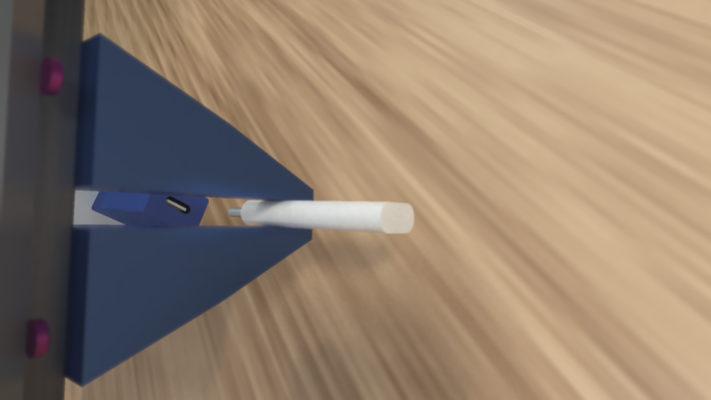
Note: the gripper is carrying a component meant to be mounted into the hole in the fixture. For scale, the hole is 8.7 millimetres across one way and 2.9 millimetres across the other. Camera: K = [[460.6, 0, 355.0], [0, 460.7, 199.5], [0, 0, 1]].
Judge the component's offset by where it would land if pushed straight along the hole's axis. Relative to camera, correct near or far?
Far

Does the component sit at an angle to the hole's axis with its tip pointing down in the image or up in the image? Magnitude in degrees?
0.0°

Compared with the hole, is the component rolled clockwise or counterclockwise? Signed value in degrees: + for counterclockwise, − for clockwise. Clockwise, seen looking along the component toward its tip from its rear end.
+22.9

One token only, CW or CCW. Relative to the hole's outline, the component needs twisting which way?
CW

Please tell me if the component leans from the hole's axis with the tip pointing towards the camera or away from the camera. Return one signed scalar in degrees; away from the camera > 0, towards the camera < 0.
0.0
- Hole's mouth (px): [178, 205]
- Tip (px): [241, 212]
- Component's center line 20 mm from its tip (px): [297, 214]
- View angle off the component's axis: 38.8°
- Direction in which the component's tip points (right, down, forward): [-0.79, -0.01, 0.61]
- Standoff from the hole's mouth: 31 mm
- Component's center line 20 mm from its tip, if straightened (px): [297, 214]
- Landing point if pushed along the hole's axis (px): [173, 209]
